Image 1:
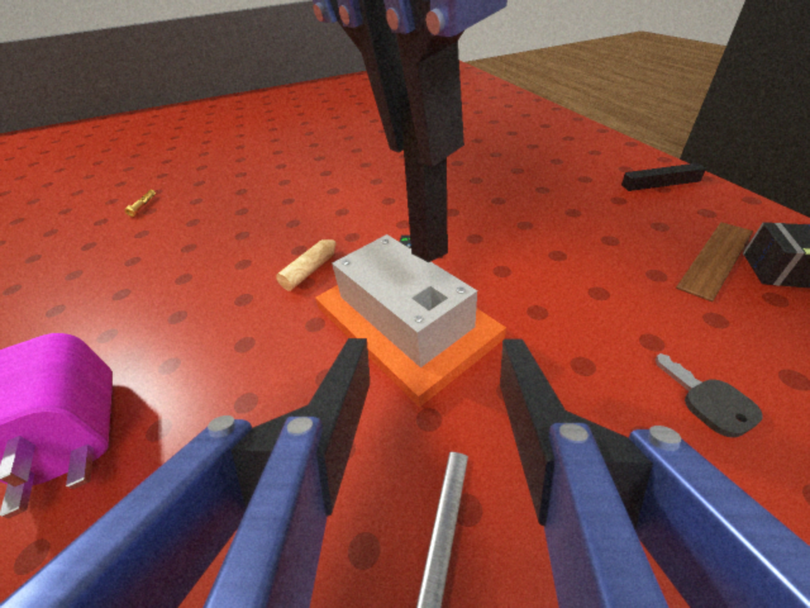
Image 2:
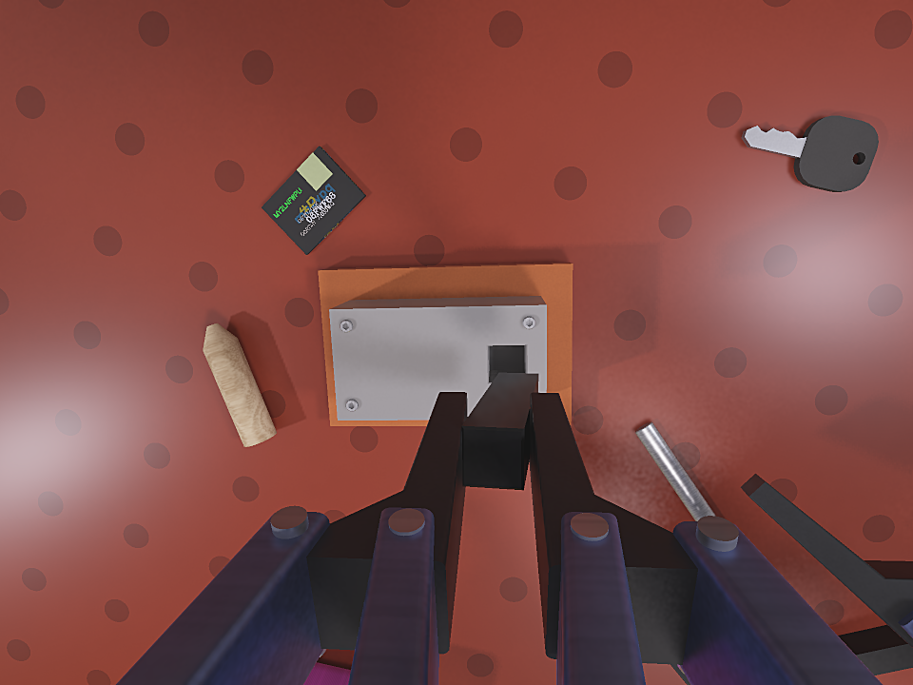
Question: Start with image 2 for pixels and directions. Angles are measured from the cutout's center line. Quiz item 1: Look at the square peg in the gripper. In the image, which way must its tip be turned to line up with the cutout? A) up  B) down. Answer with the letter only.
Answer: A
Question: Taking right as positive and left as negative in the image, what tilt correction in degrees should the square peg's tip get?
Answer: -6°
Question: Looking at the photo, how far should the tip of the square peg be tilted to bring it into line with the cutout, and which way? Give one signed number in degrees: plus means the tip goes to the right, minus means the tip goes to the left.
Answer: -6°
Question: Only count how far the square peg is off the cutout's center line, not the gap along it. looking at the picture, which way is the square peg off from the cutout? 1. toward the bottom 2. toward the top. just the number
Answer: 1
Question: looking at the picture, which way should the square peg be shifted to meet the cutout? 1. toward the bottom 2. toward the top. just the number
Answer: 2
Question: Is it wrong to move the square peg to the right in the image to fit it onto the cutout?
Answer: Yes
